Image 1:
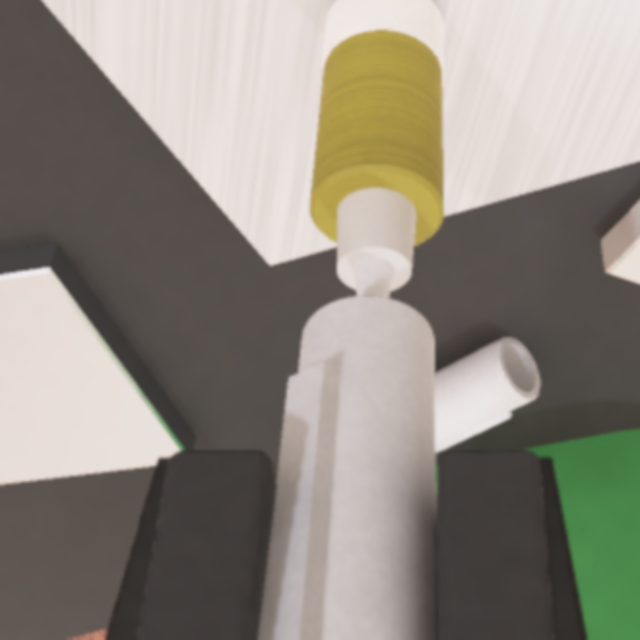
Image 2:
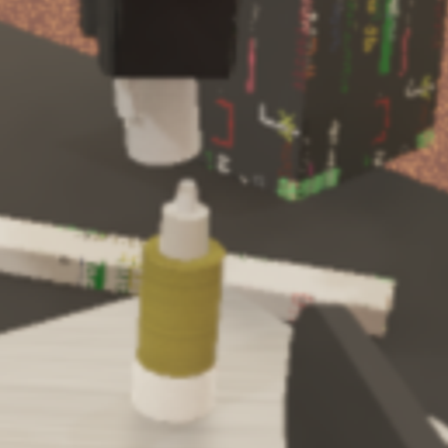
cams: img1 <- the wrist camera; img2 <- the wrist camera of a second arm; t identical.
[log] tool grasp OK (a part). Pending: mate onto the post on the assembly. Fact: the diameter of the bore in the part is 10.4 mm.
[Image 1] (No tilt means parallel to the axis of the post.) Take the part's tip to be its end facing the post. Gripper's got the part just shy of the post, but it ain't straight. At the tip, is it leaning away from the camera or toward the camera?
Away
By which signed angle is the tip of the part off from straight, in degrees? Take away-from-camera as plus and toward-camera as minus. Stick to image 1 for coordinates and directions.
+7°
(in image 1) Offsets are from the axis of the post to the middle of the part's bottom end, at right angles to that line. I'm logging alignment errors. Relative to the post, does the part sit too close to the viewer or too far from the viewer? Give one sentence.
It sits too close to the viewer.
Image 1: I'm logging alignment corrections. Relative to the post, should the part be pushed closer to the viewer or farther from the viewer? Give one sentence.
It should be pushed farther from the viewer.
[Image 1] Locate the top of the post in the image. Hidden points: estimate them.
(372, 310)
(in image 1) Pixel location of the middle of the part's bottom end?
(368, 339)
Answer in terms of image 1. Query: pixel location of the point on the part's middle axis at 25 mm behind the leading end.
(357, 571)
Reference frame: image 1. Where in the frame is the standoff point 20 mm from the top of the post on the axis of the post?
(364, 483)
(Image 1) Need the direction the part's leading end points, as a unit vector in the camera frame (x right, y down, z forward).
[-0.01, -0.57, 0.82]
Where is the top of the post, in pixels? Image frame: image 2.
(187, 183)
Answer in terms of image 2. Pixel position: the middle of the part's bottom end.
(164, 150)
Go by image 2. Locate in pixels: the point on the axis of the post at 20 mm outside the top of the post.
(193, 84)
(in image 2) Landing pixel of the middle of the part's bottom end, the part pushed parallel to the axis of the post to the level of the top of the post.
(162, 184)
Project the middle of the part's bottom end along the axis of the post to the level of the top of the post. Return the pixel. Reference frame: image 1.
(370, 283)
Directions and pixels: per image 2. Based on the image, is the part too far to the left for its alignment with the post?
Yes
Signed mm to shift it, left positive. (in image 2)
-4.8 mm
